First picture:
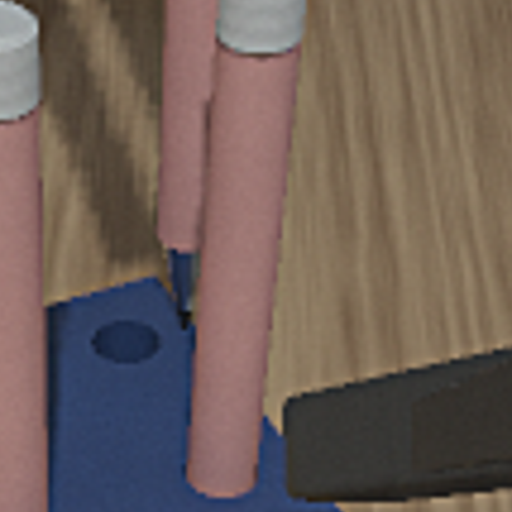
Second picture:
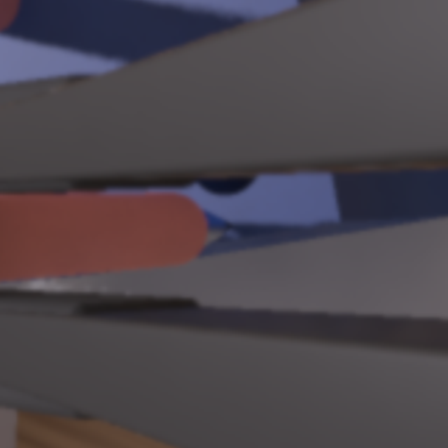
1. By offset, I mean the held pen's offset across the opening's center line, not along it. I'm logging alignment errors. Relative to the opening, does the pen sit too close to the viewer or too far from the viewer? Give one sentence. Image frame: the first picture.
It sits too far from the viewer.

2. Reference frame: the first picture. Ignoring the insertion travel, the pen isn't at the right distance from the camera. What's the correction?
Bring it closer to the camera.

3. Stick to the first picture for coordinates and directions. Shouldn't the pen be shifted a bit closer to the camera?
Yes

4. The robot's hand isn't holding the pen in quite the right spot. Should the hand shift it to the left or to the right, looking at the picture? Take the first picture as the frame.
It should shift it to the left.

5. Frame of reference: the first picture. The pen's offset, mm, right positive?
8 mm

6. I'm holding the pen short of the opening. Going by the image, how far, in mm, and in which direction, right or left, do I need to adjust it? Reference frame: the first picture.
8 mm, left
